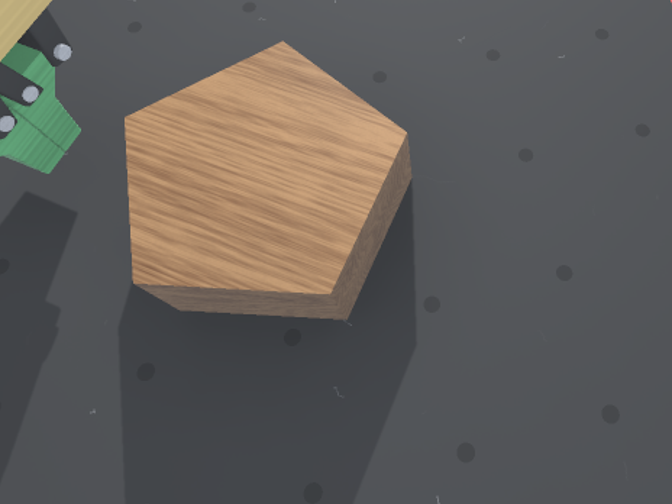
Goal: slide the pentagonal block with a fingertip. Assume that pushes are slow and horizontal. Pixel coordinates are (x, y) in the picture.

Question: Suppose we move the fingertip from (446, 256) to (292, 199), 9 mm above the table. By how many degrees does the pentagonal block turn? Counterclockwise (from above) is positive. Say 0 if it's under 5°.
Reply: 0
